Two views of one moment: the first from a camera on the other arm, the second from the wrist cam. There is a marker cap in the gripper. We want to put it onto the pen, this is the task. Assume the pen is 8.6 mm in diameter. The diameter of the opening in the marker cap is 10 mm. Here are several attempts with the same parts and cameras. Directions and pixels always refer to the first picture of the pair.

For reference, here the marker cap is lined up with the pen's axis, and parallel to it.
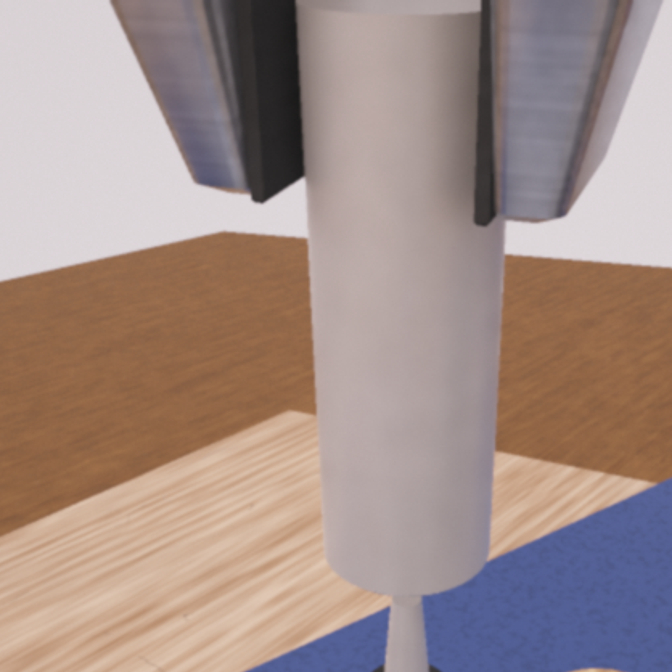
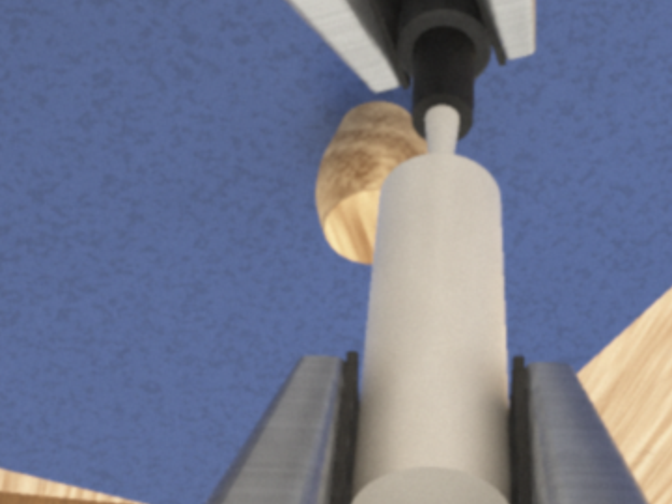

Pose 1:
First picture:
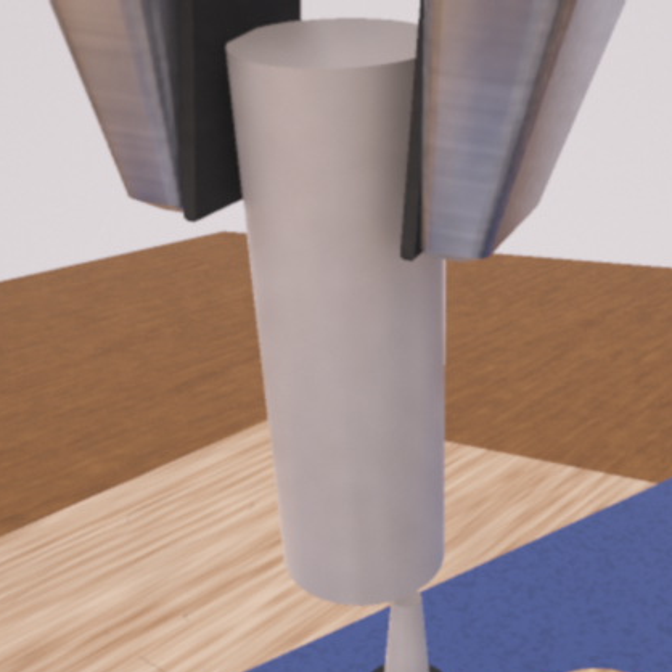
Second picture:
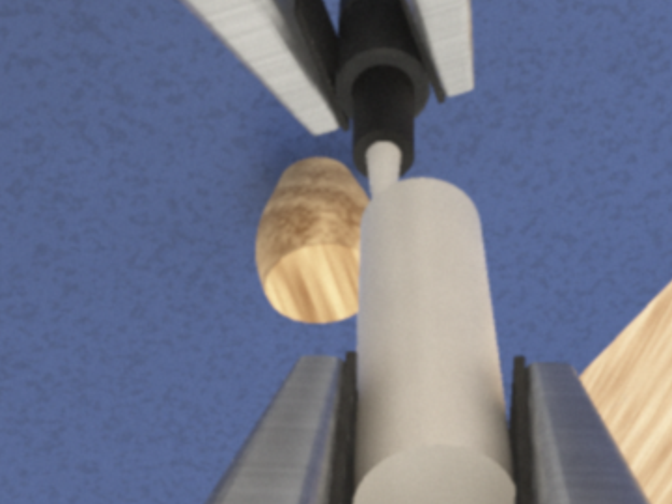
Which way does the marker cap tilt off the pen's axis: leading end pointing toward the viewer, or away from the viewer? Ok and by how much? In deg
Away, 4 degrees

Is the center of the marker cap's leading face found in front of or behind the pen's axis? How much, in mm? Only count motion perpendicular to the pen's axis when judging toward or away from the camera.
Behind, 2.4 mm
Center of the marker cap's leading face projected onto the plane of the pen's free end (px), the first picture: (365, 581)

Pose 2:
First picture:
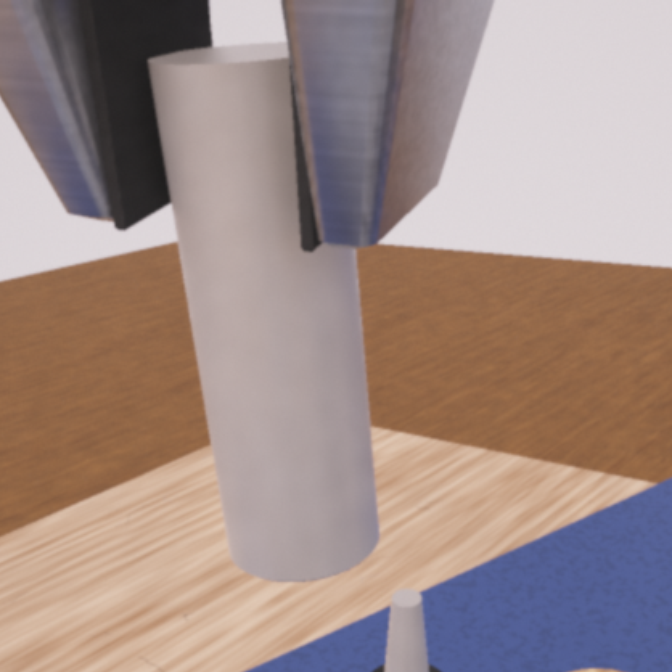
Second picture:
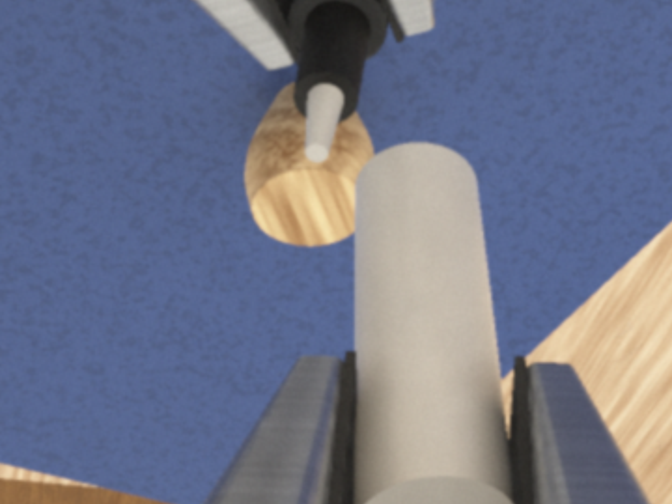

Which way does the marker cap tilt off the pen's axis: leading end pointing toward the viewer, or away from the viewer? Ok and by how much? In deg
Toward, 4 degrees

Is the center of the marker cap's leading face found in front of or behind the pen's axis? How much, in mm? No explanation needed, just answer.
Behind, 7.9 mm
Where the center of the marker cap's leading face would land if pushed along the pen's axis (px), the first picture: (305, 548)
